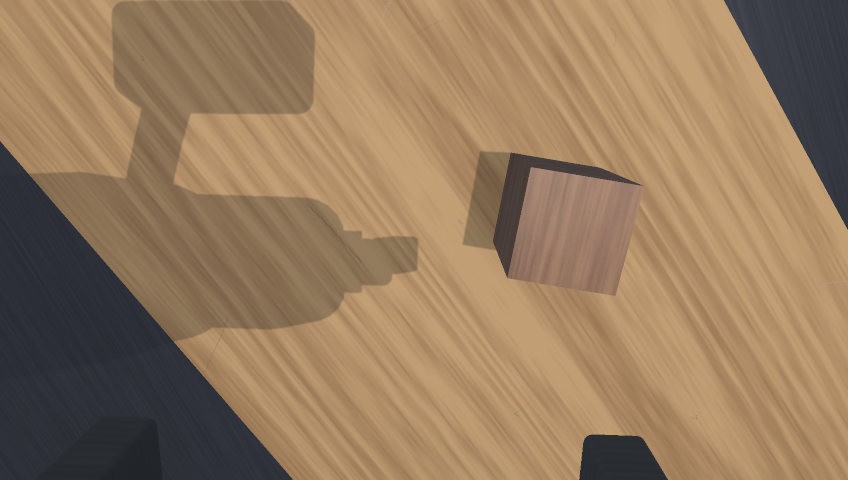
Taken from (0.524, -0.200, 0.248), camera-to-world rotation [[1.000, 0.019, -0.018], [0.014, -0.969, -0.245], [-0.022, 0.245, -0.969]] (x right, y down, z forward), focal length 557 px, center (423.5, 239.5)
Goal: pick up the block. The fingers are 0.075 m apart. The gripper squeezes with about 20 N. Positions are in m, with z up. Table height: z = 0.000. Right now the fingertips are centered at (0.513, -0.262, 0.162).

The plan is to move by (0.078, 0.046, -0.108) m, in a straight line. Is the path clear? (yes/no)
yes

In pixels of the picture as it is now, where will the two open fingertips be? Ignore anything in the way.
(522, 147) and (741, 154)
